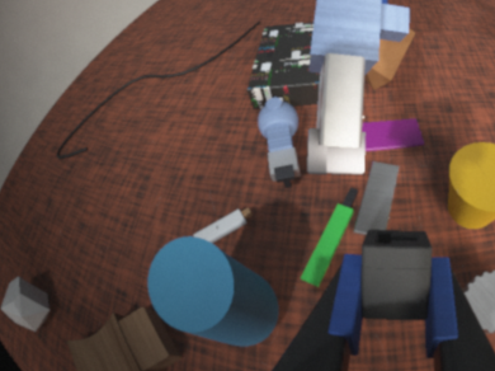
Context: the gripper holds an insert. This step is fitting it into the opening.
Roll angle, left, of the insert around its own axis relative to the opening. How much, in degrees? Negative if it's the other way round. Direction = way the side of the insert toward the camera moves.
-18
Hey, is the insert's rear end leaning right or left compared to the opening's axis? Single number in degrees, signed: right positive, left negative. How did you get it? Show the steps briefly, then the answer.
Leading end at (334, 172)
30 mm back along its center line: (342, 32)
If it were straight, that would be at (343, 34)
The difference has a component of 0.1 px left
At about 4.45 px/mm, that's 0.1 / 4.45 = 0.0 mm
Its rear end leans asin(0.0 / 30) = 0° that way
So: 0
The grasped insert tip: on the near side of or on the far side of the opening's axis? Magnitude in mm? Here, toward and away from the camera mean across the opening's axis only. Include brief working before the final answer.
Leading end at (334, 172), opening at (397, 237)
Gap along the axis ≈ 21.4 mm
Pushed straight in, it lands at (333, 269)
Its miss has a component of 33.2 px to the near side
Scale that way ≈ 1.23 px/mm
Offset = 33.2 / 1.23 = 27.0 mm
So: near side, 27.0 mm
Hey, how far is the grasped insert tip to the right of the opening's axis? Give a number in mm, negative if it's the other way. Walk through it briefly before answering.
Leading end at (334, 172), opening at (397, 237)
Gap along the axis ≈ 21.4 mm
Pushed straight in, it lands at (333, 269)
Its miss has a component of 61.3 px left
Scale that way ≈ 3.96 px/mm
Offset = 61.3 / 3.96 = 15.5 mm
So: -15.5
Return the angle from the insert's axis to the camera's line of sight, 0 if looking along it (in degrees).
84°
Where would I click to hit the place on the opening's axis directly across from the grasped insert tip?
(399, 168)
